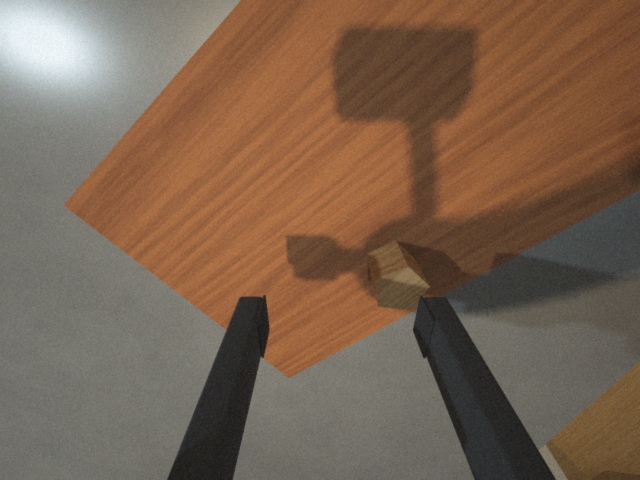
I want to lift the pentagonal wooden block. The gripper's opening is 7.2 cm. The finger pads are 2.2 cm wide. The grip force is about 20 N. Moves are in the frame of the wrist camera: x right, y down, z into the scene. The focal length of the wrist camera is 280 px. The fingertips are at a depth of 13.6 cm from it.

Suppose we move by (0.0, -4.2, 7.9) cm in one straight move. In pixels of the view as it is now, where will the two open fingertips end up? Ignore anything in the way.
(287, 231) and (381, 231)

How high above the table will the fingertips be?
-1.9 cm

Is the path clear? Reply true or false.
false

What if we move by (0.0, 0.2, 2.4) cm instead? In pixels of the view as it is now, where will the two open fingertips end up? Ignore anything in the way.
(275, 305) and (401, 305)

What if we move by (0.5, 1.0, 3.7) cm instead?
(286, 313) and (402, 313)

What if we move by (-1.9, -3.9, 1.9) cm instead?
(239, 233) and (369, 233)

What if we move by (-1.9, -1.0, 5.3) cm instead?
(254, 277) and (360, 277)
